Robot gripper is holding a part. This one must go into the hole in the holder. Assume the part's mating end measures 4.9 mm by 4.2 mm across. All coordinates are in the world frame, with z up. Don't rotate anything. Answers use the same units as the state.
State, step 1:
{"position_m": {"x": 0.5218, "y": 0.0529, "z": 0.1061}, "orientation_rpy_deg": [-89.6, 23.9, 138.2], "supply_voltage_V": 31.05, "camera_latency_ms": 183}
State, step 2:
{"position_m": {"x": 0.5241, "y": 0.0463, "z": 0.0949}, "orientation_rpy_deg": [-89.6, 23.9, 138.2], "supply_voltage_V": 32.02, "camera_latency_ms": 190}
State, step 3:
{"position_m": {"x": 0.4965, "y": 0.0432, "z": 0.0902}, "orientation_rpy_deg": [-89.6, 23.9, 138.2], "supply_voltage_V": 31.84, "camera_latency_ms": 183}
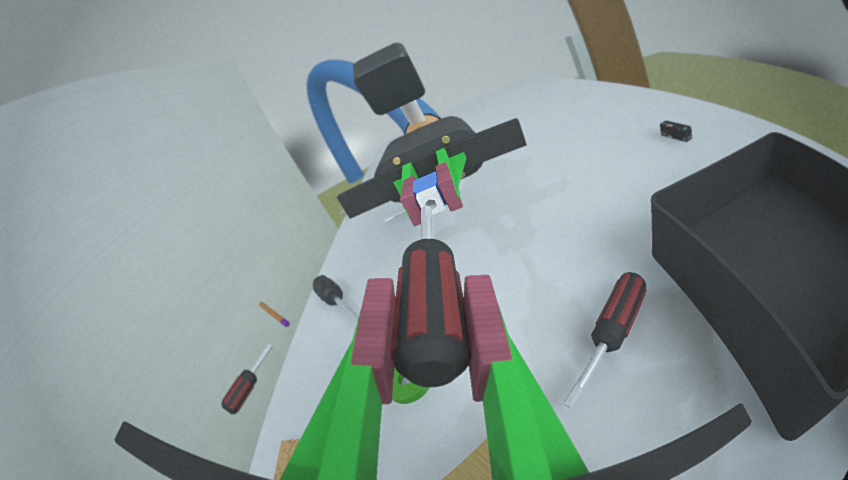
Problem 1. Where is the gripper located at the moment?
{"x": 0.4965, "y": 0.0432, "z": 0.0902}

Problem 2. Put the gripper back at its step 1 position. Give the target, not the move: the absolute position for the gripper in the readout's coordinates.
{"x": 0.5218, "y": 0.0529, "z": 0.1061}
